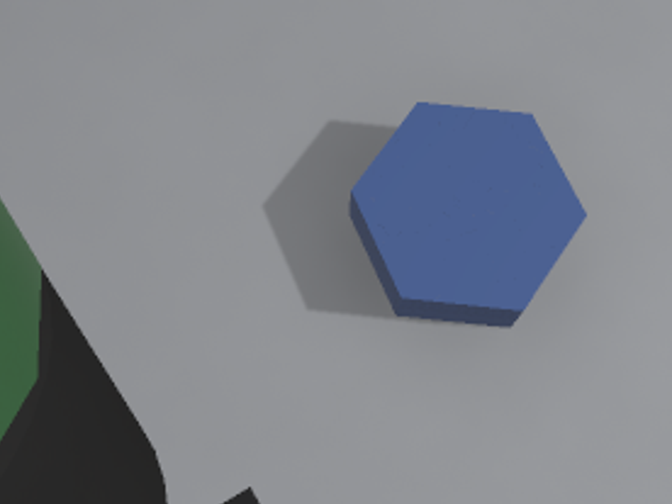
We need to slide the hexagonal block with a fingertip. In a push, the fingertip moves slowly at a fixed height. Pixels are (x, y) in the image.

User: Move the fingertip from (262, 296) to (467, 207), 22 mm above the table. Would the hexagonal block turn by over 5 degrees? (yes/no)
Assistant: no
